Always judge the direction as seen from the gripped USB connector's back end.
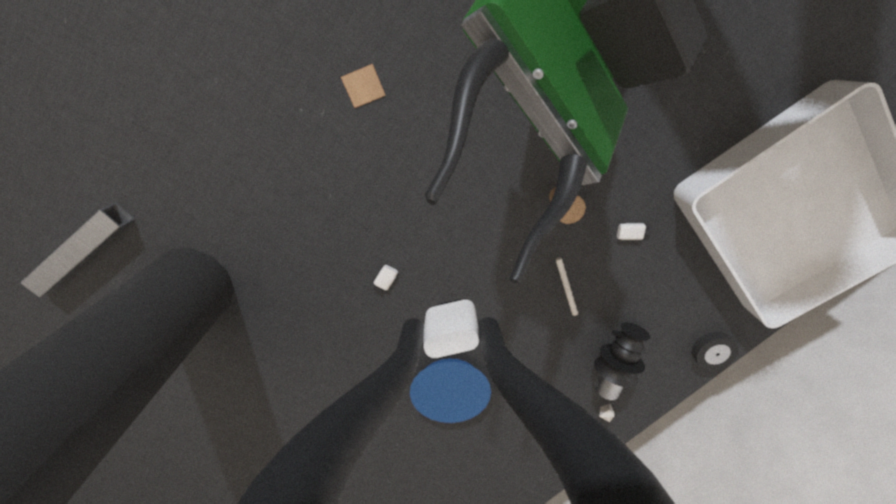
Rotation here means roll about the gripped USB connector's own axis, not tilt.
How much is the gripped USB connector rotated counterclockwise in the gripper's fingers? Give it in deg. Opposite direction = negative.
13

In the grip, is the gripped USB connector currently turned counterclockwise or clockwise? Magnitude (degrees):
counterclockwise, 13 deg
